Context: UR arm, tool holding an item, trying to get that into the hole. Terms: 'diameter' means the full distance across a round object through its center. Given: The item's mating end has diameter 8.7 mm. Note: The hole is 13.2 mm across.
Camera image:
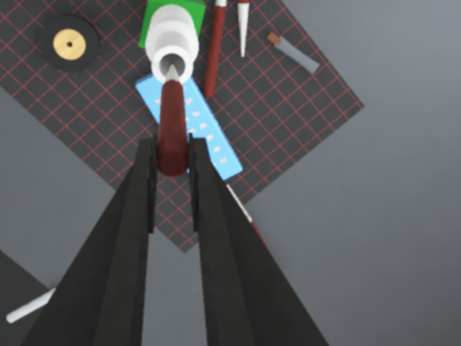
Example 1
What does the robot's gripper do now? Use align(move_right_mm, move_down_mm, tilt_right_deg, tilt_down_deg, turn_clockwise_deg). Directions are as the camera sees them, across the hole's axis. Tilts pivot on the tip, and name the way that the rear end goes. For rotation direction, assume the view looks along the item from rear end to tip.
align(0.0, 0.0, 0, 0, 0)
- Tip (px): [172, 66]
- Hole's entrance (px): [172, 66]
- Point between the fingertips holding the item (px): [173, 150]
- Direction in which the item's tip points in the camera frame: [-0.13, -0.33, 0.94]
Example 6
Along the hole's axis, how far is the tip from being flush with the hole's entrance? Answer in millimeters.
Unclear from nearly end-on: roughly 0 to 9 mm. A look from the side would settle it.
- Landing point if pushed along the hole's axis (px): [172, 66]
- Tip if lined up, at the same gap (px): [172, 66]
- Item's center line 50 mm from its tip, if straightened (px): [172, 94]
